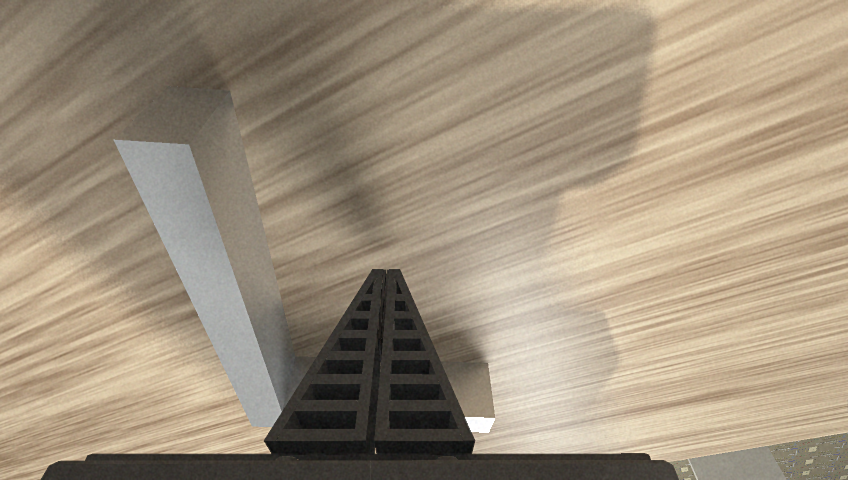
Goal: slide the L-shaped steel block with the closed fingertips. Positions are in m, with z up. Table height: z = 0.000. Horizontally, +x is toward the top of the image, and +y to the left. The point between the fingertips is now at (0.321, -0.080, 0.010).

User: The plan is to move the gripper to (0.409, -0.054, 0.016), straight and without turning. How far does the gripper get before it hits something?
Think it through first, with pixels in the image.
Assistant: Path of the gripper's tip: (387, 281) to (217, 1)
Height above the table: 0.010 m to 0.016 m
Nothing is in the way.
Answer: All the way
